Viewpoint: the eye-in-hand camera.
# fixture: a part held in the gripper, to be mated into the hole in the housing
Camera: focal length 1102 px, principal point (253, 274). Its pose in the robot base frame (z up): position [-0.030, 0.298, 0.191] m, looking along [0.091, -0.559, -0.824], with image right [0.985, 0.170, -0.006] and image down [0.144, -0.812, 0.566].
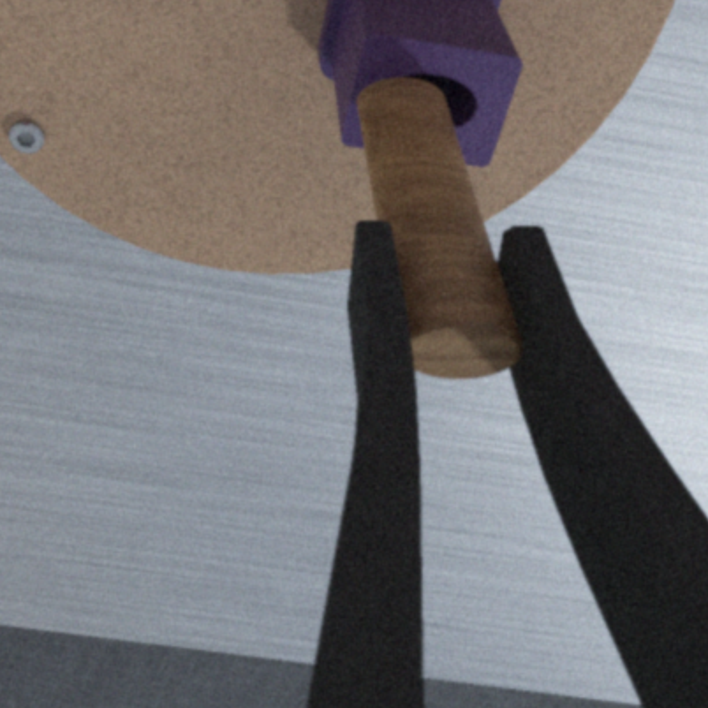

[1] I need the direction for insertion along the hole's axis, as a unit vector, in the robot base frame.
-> [0.00, 0.00, -1.00]
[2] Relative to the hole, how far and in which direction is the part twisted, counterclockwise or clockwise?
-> It's twisted 8° counterclockwise.
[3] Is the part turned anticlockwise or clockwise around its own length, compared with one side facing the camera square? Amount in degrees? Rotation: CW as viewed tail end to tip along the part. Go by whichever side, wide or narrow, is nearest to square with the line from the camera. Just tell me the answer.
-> clockwise, 18°
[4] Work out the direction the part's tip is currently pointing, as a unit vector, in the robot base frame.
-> [0.00, 0.00, -1.00]
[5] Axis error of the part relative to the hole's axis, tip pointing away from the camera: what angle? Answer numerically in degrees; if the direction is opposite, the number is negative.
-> 0
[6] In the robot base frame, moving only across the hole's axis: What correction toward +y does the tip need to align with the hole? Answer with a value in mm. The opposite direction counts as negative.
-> 0
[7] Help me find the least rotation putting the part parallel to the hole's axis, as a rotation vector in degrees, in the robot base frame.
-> [0, 0, 0]
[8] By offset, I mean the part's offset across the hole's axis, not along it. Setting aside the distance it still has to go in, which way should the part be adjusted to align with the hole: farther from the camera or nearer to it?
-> Farther
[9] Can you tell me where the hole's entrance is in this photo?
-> (430, 103)
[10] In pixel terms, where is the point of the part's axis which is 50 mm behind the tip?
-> (450, 307)
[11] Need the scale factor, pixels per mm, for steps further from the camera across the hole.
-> 6.3
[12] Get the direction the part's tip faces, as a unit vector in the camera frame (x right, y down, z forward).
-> [0.01, -0.57, 0.82]
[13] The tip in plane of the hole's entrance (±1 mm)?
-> yes
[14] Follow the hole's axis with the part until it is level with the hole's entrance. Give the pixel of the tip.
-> (400, 100)
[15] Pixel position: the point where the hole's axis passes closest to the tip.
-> (430, 103)
